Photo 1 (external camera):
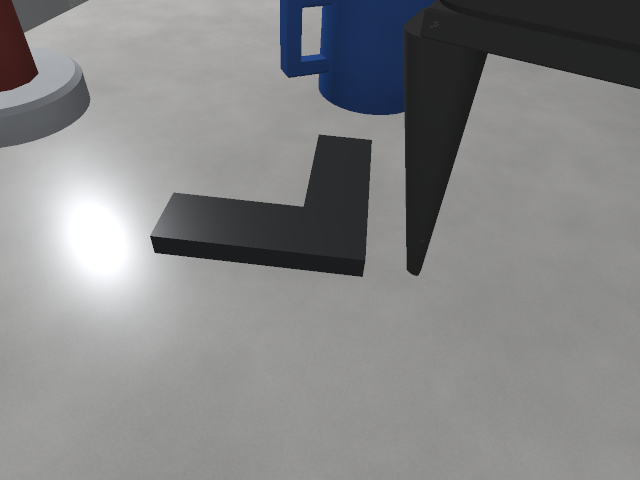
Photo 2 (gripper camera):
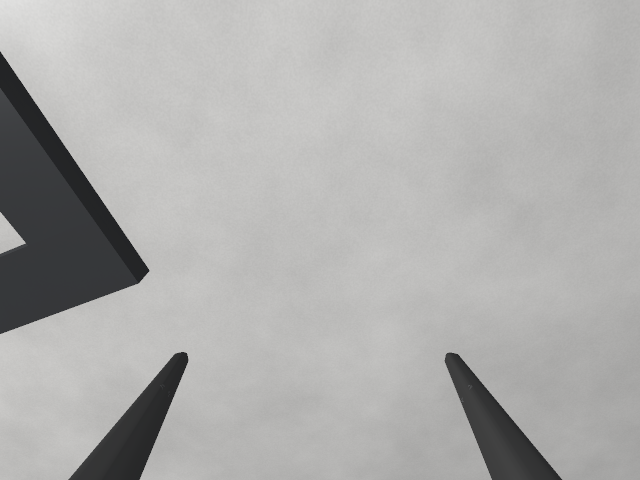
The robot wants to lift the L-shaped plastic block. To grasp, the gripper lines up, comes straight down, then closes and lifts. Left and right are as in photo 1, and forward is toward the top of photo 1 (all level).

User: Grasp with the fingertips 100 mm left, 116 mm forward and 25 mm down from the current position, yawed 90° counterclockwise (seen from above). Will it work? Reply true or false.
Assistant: false

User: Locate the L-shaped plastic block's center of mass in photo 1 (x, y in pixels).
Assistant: (297, 208)
